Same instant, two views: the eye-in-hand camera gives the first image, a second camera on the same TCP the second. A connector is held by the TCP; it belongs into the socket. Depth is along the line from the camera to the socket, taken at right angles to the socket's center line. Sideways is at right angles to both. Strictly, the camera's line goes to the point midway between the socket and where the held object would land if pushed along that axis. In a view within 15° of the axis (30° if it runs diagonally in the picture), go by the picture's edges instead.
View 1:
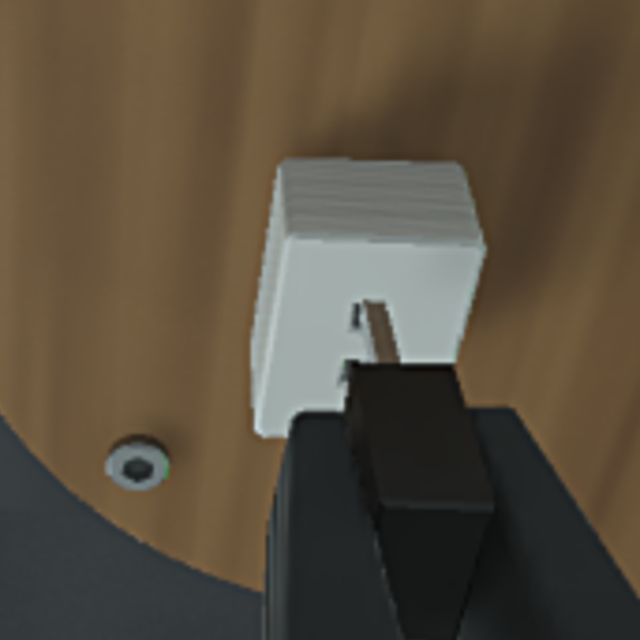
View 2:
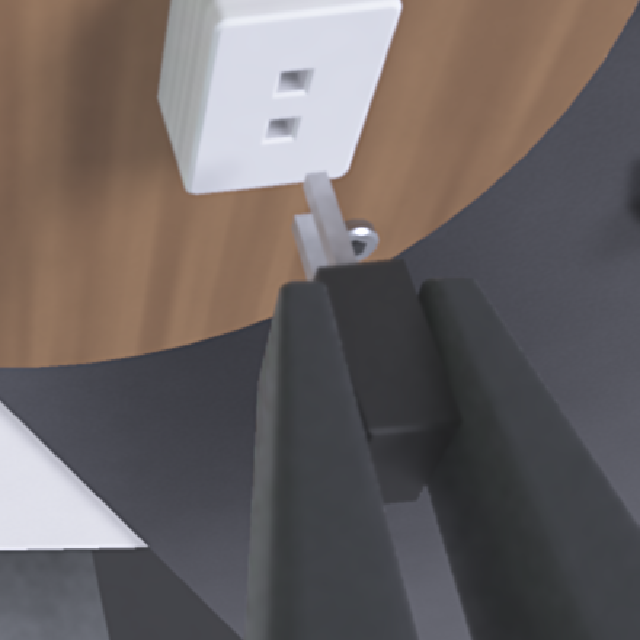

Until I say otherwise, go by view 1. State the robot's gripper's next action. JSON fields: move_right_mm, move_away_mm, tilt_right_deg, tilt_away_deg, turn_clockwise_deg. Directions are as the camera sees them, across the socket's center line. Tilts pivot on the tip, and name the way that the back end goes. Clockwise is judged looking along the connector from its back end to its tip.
{"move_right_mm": -0.3, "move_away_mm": 4.7, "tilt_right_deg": -2, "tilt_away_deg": 0, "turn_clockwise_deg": 1}
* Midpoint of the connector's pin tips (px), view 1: (366, 340)
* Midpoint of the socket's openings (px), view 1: (363, 347)
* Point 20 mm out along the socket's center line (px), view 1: (389, 525)
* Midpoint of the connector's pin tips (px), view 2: (308, 200)
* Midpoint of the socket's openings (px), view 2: (287, 107)
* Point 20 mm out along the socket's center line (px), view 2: (365, 309)
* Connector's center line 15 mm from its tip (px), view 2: (359, 357)
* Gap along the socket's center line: 5.8 mm
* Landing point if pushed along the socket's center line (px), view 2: (288, 147)
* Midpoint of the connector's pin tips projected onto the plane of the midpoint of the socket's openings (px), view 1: (360, 294)
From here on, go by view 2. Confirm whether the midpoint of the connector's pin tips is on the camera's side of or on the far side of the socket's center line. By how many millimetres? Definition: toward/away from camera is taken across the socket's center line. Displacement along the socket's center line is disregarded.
4.6 mm to the far side
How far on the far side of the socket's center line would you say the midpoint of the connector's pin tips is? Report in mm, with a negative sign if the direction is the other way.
4.6
